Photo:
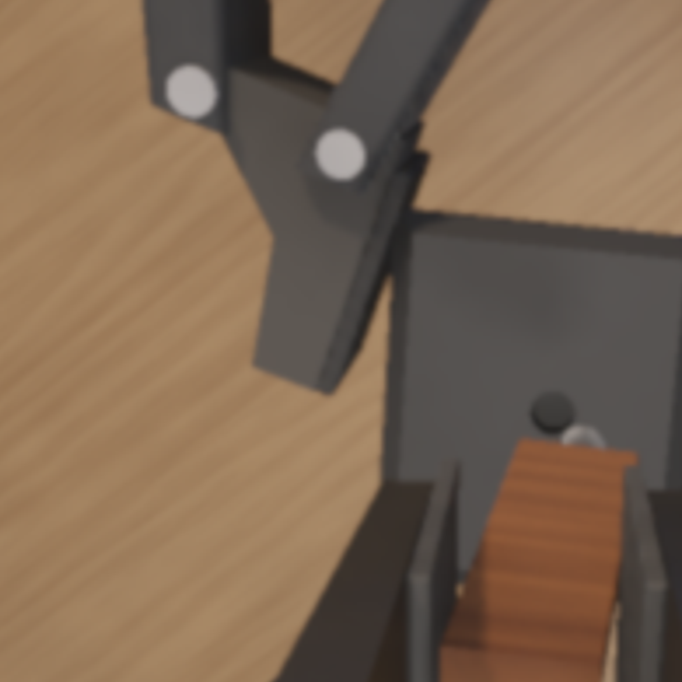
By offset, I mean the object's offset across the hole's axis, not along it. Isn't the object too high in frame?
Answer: No
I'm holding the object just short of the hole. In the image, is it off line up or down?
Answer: down
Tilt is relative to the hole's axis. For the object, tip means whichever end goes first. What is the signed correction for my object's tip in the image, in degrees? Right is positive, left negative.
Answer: -5°
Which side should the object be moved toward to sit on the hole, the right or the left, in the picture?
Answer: left
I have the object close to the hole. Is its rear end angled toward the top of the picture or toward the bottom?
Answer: Bottom
